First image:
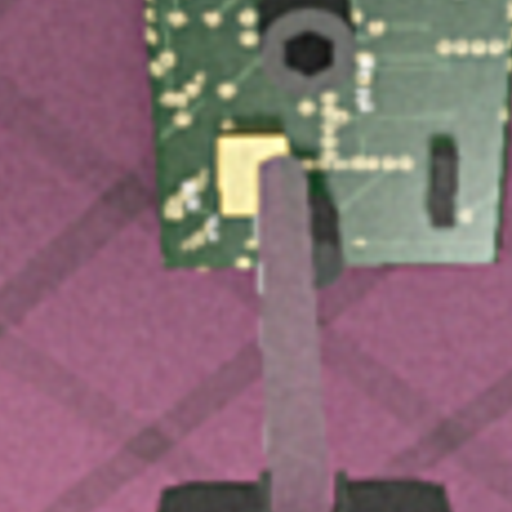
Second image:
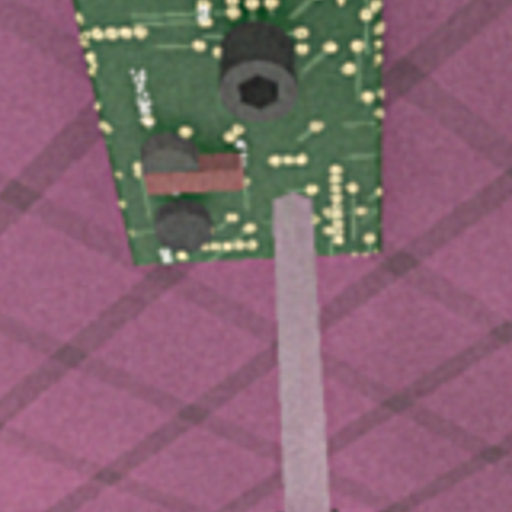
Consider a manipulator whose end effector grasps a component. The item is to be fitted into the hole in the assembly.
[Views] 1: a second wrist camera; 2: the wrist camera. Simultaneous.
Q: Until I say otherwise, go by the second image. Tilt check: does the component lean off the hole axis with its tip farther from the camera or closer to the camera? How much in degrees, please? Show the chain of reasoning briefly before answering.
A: Tip at x=292, y=206
30 mm back along its center line: x=305, y=474
If it were straight, that would be at x=305, y=474
The difference has a component of 0.0 px closer to the camera
At about 6.75 px/mm, that's 0.0 / 6.75 = 0.0 mm
Its rear end leans asin(0.0 / 30) = 0° that way
So: 0 deg
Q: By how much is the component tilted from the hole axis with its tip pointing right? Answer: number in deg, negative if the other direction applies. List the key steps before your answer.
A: Tip at x=292, y=206
30 mm back along its center line: x=305, y=474
If it were straight, that would be at x=305, y=474
The difference has a component of 0.0 px right
At about 12.25 px/mm, that's 0.0 / 12.25 = 0.0 mm
Its rear end leans asin(0.0 / 30) = 0° that way
So: 0
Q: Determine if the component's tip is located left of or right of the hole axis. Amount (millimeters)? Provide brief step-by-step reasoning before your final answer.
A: Tip at x=292, y=206, hole at x=258, y=92
Gap along the axis ≈ 15.9 mm
Pushed straight in, it lands at x=286, y=89
Its miss has a component of 28.1 px right
Scale that way ≈ 10.09 px/mm
Offset = 28.1 / 10.09 = 2.8 mm
So: Right, 2.8 mm
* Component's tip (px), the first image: x=279, y=173
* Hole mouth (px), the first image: x=308, y=53
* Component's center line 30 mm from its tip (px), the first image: x=296, y=458
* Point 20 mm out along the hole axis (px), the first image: x=321, y=203
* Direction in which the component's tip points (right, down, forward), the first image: [-0.09, -0.69, 0.72]
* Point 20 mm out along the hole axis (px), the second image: x=263, y=242
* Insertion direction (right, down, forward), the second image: [-0.08, -0.85, 0.52]
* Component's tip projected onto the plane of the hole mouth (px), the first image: x=272, y=56
